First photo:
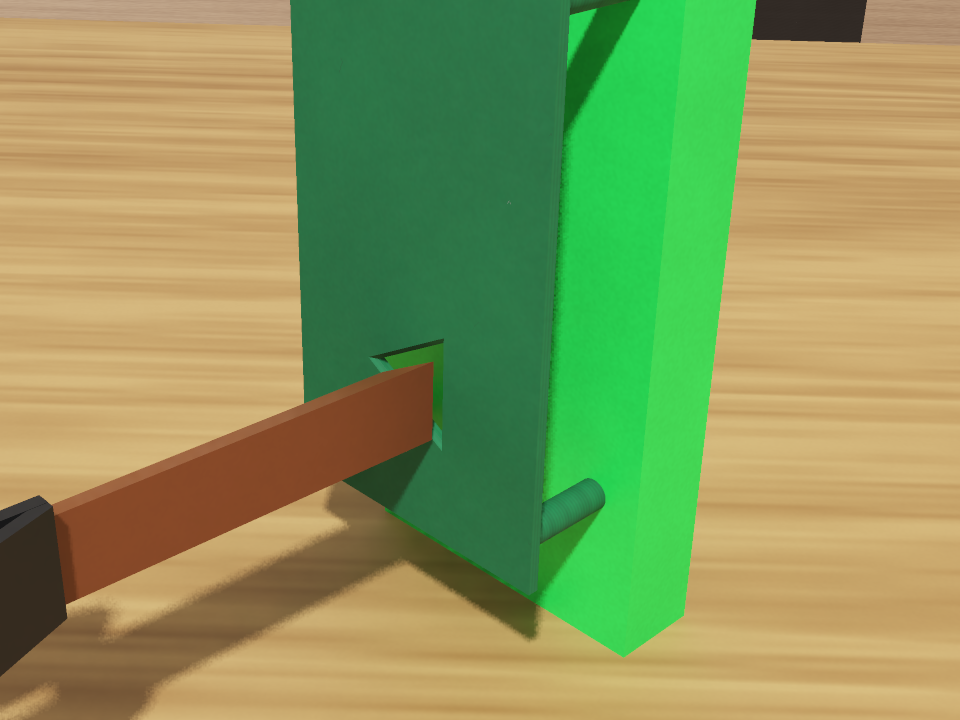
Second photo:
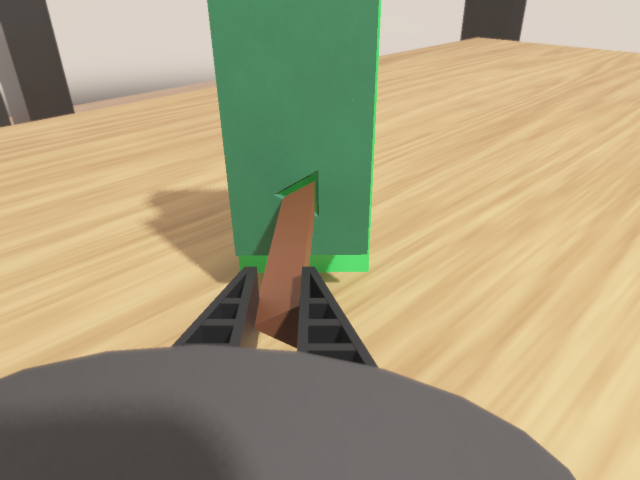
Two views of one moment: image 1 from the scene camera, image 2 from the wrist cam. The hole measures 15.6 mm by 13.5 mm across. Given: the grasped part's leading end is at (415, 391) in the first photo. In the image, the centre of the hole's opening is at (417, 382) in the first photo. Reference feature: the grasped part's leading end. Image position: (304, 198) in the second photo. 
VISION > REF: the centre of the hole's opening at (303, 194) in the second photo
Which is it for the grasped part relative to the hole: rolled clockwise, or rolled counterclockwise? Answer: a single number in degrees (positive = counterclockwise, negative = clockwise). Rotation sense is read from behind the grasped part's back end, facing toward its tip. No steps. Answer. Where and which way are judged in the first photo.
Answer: -1

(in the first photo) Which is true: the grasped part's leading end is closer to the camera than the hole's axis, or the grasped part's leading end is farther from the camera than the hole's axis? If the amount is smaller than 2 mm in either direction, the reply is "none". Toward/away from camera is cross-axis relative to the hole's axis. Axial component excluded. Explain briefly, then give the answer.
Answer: The first photo: tip at (415, 391), hole at (417, 382)
The second photo: tip at (304, 198), hole at (303, 194)
Let g be the gap along the axis, d the offset away from the first photo's camera, and s the offset downward in the first photo
s ≈ 1.0 mm
In the first photo it looks 0.7 mm out along the axis: 0.8 g + 0.6 d = 0.7
In the second photo it looks 0.3 mm across the axis (right is positive): -0.74 d + 0.68 s = 0.3
Solving: g = 0.5 mm, d = 0.5 mm
Answer: none

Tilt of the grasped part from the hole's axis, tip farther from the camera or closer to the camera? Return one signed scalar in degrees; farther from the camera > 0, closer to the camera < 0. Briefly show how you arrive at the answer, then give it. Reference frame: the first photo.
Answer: If it were straight, the grasped part would be seen about 53° from end-on
It's seen about 55° from end-on
Its back end leans 55 - 53 = 2° farther from the camera, so its tip points closer to the camera
Answer: -2

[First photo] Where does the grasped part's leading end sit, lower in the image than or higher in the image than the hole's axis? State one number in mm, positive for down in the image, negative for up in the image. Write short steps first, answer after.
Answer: Tip at (415, 391), hole at (417, 382)
Gap along the axis ≈ 0.4 mm
Pushed straight in, it lands at (417, 390)
Its miss has a component of 7.2 px down in the image
Scale that way ≈ 7.09 px/mm
Offset = 7.2 / 7.09 = 1.0 mm
Answer: +1.0

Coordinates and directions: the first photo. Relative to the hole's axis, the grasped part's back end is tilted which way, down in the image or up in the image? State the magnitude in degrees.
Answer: up, 1°
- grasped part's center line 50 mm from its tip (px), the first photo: (98, 524)
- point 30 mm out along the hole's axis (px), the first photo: (245, 459)
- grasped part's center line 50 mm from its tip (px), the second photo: (290, 280)
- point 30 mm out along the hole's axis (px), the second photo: (300, 236)
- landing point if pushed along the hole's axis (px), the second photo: (304, 197)
